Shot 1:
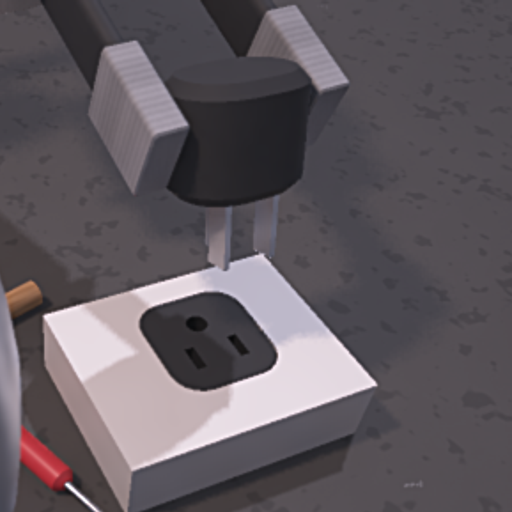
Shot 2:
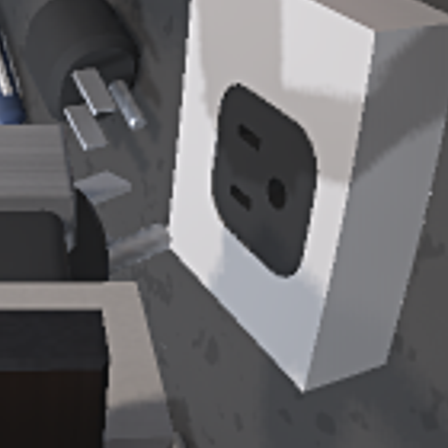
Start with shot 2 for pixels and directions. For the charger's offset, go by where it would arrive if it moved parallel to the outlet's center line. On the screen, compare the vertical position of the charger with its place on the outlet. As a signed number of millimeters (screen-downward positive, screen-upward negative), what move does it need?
-3.7 mm
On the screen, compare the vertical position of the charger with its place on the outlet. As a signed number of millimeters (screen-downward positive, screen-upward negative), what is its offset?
+3.7 mm
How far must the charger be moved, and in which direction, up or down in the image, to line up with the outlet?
3.7 mm up
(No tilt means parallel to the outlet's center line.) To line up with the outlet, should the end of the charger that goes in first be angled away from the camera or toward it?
toward
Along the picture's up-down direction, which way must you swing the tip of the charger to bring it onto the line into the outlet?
Downward
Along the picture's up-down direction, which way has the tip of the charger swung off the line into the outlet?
Upward
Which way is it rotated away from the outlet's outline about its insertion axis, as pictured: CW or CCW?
CCW
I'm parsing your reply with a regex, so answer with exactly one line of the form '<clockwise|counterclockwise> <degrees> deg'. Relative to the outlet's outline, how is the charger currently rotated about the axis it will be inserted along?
counterclockwise 4 deg
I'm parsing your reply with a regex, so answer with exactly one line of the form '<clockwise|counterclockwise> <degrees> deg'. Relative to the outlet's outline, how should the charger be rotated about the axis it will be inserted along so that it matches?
clockwise 4 deg
